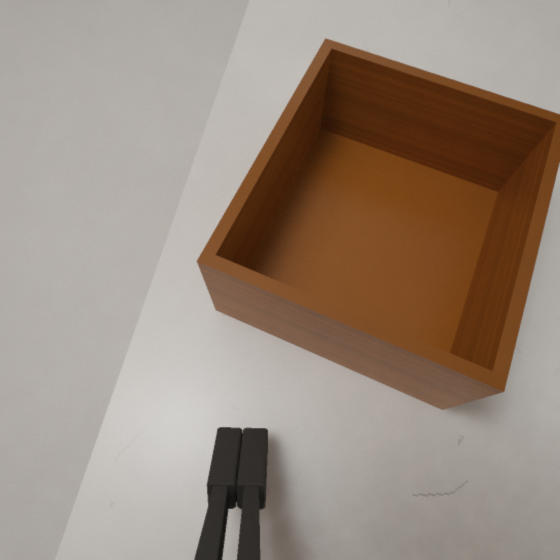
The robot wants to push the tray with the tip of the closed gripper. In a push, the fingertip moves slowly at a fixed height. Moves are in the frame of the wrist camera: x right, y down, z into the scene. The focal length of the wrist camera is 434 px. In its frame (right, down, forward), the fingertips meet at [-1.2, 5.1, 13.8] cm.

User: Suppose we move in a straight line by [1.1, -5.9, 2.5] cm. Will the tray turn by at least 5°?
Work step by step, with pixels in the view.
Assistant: The push goes from [242, 438] to [277, 258].
In the view, it goes mostly up.
The center of mass is at [379, 227]. Projected to the push's height, it's at [375, 236].
The push's line passes left of the center of mass.
Pushing up, left of the center of mass, turns it clockwise.
Answer: Yes.
